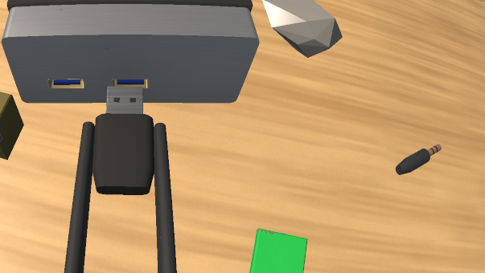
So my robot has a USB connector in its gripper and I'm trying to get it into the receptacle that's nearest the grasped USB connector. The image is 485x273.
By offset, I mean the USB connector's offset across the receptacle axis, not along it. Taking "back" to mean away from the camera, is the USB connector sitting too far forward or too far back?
too far forward
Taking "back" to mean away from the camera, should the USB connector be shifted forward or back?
back
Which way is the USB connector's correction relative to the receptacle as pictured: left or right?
Right
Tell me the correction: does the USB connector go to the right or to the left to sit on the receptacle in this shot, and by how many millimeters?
To the right, 2.0 millimeters
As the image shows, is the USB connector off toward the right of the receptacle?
No
